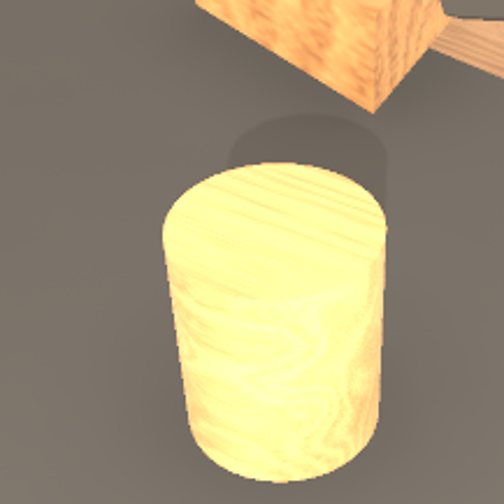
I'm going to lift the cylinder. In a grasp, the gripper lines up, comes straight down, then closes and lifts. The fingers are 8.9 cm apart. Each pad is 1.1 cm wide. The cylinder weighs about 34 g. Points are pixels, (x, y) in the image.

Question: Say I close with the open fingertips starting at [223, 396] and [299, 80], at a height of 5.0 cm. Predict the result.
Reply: The fingers miss it, and close on air.
